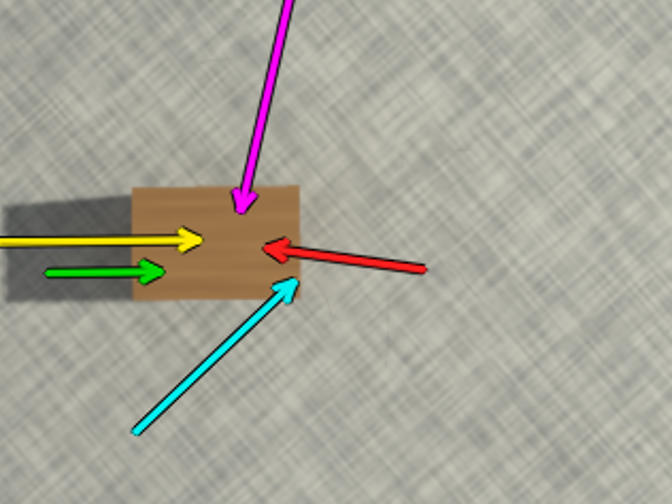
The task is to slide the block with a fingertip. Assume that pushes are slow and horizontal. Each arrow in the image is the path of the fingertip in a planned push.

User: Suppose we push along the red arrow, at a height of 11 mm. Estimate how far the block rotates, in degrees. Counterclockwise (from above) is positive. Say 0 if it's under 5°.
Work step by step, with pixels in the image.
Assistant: The push goes from [422, 269] to [268, 248].
In the image, it goes mostly left.
The center of mass is at [212, 241].
The push's line passes through the center of mass.
Pushing left, through the center of mass, slides it with almost no turn.
Answer: 0
